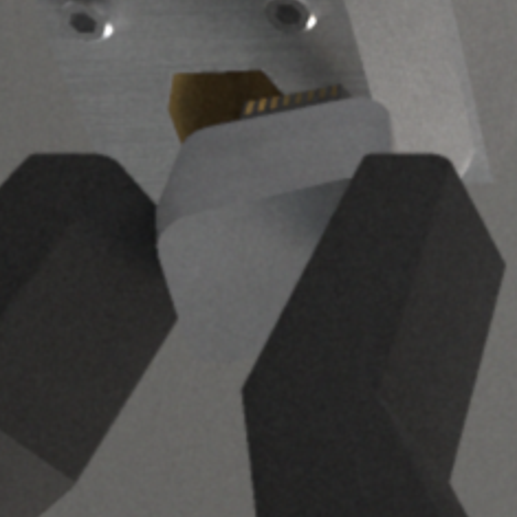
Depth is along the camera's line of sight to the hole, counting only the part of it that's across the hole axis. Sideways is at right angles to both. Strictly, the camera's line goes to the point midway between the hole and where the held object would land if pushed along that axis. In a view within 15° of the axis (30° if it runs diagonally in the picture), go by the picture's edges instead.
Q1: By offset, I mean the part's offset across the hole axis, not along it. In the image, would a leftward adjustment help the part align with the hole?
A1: Yes

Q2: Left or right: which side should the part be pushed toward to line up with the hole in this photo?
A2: left

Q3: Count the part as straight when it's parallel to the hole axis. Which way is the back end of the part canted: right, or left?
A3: It's canted right.

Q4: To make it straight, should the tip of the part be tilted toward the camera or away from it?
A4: The tip should be tilted 23° toward the camera.

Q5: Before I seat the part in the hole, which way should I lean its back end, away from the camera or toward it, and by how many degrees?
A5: Away from the camera, by 23 degrees.

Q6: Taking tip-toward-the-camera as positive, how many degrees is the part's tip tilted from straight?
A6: -23 degrees
